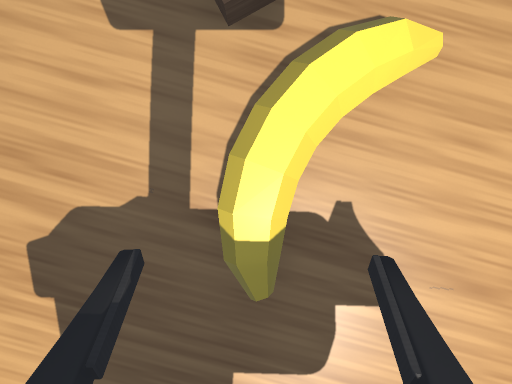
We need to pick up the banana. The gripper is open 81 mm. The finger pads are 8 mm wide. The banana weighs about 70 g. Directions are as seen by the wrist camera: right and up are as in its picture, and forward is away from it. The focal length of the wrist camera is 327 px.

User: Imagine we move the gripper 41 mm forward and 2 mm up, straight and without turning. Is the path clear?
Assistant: No
